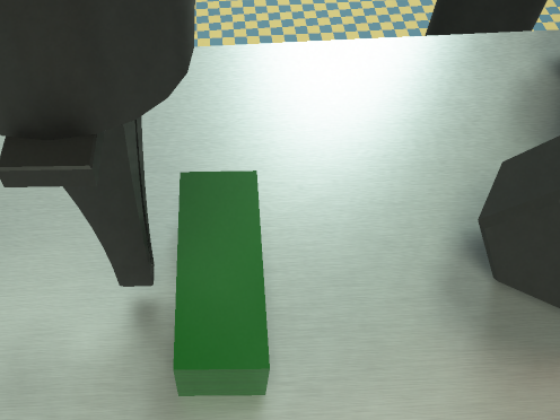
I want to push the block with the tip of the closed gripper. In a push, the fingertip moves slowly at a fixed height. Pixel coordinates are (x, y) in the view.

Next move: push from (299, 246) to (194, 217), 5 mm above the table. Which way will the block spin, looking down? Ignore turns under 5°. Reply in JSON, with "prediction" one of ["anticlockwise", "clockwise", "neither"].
{"prediction": "anticlockwise"}
